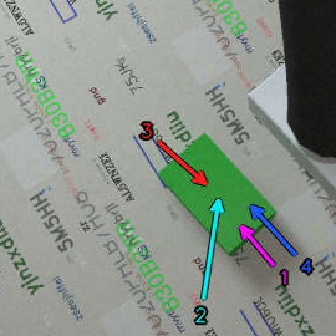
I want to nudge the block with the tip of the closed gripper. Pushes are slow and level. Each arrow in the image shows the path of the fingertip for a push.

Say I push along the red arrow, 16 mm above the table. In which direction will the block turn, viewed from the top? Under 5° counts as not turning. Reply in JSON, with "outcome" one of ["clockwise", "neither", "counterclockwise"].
{"outcome": "neither"}
